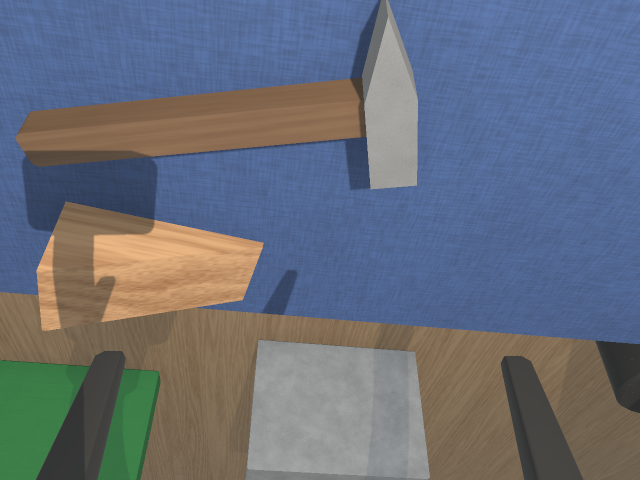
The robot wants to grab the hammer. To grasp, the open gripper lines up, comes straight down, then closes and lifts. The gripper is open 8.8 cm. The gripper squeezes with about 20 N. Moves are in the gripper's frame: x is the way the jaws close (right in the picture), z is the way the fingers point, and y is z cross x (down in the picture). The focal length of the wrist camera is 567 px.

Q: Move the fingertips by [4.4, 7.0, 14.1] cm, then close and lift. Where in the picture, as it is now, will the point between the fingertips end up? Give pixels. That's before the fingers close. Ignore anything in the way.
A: [406, 175]

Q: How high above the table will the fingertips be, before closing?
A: 1.2 cm

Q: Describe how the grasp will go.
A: A finger catches its edge, and pushes it aside.

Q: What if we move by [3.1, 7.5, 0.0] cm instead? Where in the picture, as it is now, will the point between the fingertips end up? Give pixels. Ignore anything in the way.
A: [405, 471]

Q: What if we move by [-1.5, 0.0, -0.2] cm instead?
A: [249, 365]

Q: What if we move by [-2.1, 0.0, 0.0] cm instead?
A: [225, 356]

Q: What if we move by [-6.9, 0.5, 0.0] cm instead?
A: [26, 364]
